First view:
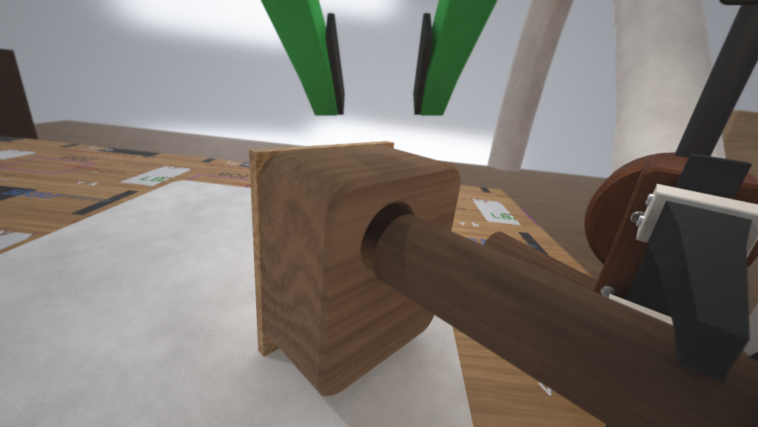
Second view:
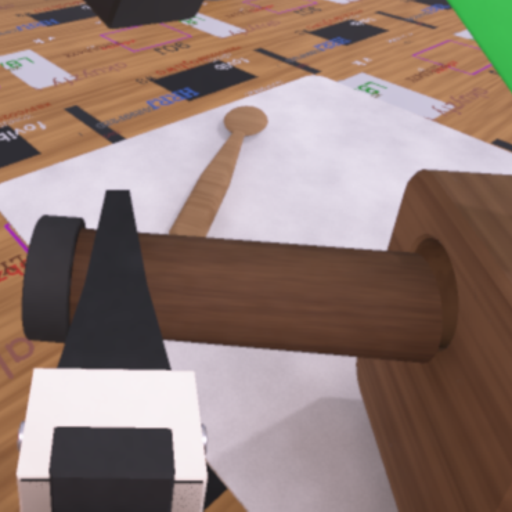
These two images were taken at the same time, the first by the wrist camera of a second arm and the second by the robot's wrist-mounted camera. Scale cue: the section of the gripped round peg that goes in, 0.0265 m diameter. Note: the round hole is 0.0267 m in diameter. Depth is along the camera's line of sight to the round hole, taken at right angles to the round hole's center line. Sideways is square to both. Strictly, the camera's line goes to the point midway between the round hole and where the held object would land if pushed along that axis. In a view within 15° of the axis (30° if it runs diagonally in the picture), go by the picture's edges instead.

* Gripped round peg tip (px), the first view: [399, 248]
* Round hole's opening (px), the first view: [389, 238]
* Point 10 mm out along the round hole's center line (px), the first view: [410, 249]
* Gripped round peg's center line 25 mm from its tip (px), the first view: [458, 279]
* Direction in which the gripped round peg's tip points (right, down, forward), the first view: [-0.71, -0.32, 0.63]
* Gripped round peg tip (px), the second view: [416, 306]
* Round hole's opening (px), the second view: [429, 291]
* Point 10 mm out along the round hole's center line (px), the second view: [389, 287]
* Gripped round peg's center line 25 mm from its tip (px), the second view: [317, 298]
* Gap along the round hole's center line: 3.2 mm
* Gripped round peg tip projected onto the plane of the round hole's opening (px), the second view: [429, 307]
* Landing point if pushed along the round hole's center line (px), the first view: [392, 245]
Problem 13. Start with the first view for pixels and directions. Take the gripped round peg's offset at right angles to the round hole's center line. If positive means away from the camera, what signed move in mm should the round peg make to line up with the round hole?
-3.7 mm
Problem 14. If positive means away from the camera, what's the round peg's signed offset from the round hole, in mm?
+3.7 mm
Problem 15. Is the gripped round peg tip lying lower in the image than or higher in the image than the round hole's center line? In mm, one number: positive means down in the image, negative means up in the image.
+1.6
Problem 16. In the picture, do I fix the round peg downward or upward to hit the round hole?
Fix it upward in the picture.
